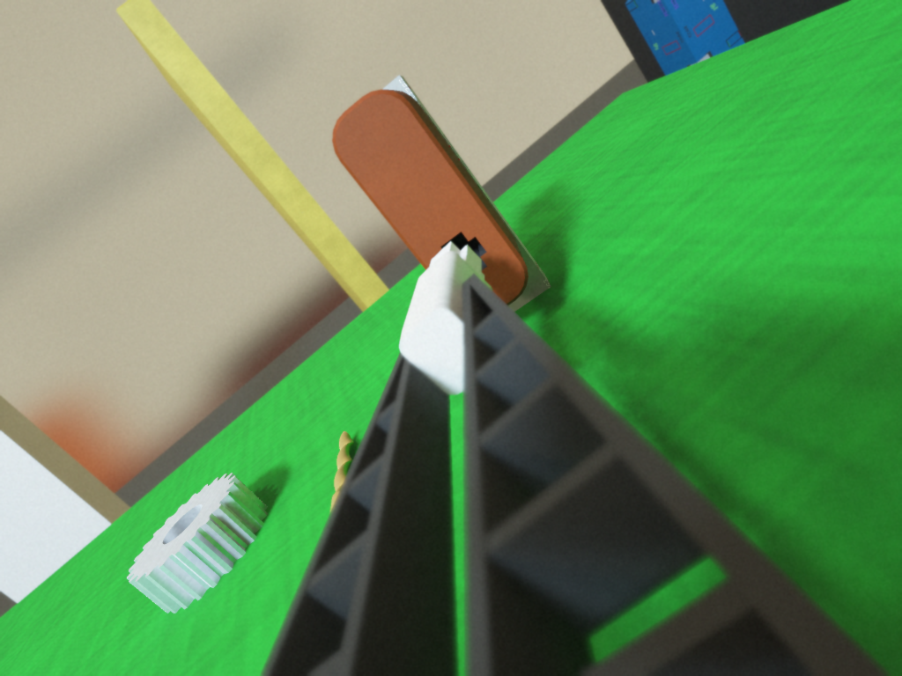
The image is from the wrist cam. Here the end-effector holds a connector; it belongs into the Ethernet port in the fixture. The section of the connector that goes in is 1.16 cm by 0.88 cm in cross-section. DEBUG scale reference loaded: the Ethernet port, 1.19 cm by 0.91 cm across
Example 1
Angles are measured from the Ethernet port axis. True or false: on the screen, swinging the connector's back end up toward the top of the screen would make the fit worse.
False
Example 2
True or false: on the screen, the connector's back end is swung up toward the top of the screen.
False
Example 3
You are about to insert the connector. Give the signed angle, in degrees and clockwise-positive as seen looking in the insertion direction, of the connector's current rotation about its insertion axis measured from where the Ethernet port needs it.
-8°
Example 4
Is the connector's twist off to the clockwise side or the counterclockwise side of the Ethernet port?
counterclockwise
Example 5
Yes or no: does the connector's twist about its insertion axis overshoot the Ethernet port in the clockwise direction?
No
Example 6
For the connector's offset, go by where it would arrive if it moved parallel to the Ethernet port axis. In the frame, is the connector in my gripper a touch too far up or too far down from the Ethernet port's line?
up
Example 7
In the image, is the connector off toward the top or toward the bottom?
Top
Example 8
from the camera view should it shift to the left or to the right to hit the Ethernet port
to the right
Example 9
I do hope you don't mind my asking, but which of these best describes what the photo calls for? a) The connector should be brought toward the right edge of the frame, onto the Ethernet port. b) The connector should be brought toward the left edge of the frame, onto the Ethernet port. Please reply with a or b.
a
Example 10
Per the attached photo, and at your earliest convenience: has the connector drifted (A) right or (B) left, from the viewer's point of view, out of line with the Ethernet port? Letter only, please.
B
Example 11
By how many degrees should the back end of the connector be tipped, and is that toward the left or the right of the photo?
3°, toward the right.
